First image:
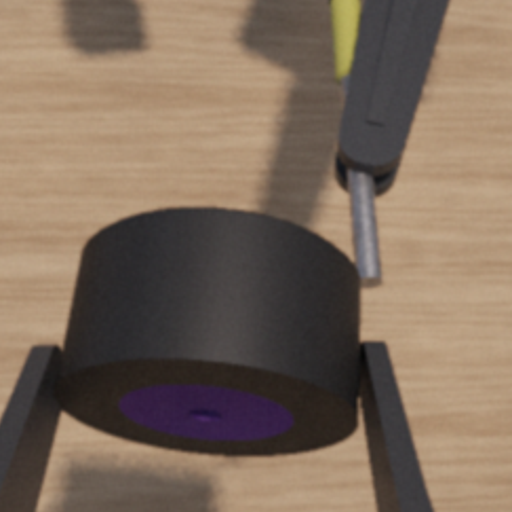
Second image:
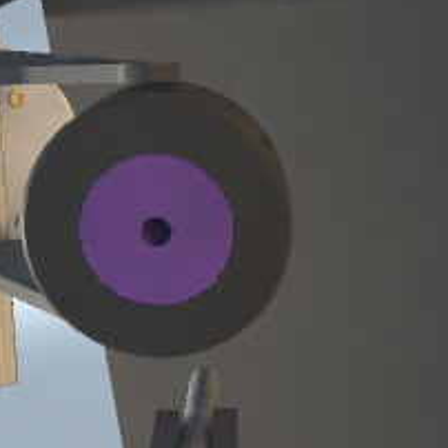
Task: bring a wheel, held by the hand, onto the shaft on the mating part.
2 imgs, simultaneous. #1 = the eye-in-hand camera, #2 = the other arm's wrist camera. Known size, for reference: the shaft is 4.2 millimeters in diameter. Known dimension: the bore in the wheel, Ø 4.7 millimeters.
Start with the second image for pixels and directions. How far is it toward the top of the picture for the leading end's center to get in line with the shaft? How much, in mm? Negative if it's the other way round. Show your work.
Leading end at (156, 232), shaft at (204, 380)
Gap along the axis ≈ 1.9 mm
Pushed straight on, it lands at (155, 234)
Its miss has a component of 146.1 px toward the top of the picture
Scale that way ≈ 6.46 px/mm
Offset = 146.1 / 6.46 = 22.6 mm
So: -22.6

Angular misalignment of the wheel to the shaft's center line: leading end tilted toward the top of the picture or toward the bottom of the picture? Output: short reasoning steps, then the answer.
Leading end at (156, 232)
20 mm back along its center line: (167, 203)
If it were straight, that would be at (166, 213)
The difference has a component of 10.2 px toward the top of the picture
At about 5.81 px/mm, that's 10.2 / 5.81 = 1.8 mm
Its rear end leans asin(1.8 / 20) = 5° that way, so its leading end points toward the bottom of the picture
So: Down
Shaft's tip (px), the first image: (369, 282)
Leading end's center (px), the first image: (220, 275)
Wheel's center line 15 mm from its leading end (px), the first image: (210, 373)
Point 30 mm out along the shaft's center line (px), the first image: (386, 479)
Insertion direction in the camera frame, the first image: [-0.01, -0.86, 0.51]
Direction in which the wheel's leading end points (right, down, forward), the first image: [0.08, -0.86, 0.50]
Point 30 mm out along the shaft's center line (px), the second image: (211, 328)
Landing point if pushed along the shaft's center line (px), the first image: (220, 264)

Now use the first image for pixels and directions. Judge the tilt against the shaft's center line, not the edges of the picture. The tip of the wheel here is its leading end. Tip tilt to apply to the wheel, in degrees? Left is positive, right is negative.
+5°

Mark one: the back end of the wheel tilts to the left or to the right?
left
